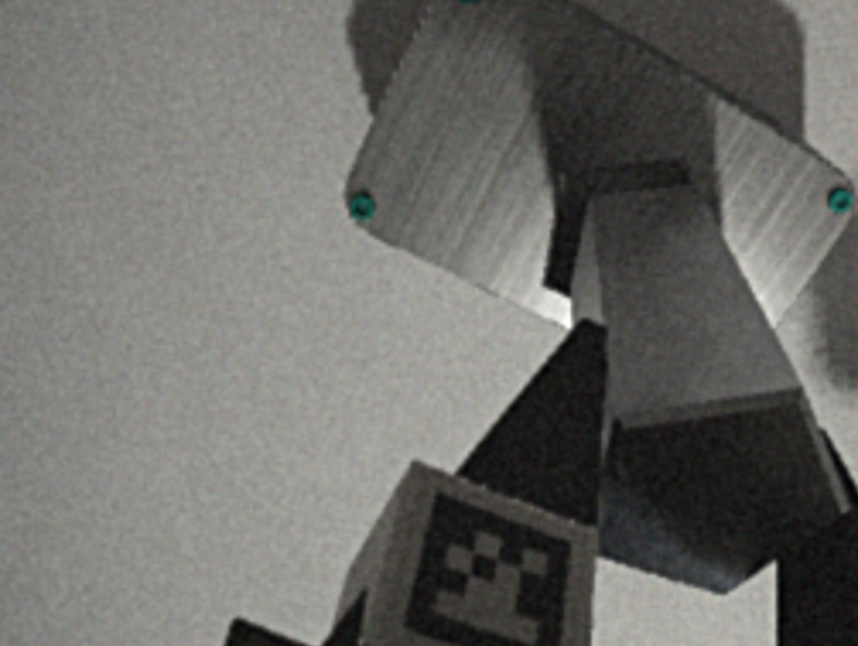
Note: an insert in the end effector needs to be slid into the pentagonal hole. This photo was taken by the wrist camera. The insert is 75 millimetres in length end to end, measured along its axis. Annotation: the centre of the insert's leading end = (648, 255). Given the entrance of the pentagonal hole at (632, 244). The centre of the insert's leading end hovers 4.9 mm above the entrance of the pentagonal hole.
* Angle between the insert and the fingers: 17 degrees
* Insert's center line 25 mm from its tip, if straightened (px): (664, 311)
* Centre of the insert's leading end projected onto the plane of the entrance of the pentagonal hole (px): (646, 246)
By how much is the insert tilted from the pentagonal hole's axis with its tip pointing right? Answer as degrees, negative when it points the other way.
0
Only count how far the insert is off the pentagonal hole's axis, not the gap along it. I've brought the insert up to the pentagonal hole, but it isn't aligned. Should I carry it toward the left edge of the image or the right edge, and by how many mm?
The left edge, 3 mm
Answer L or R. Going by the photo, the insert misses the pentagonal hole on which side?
R
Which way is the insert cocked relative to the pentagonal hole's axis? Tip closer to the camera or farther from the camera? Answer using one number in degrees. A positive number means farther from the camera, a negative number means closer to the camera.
0
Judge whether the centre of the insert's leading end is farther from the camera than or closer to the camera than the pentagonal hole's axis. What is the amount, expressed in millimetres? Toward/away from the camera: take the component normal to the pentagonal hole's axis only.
1 mm farther
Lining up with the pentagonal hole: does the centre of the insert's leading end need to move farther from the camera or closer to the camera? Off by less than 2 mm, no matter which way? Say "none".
none
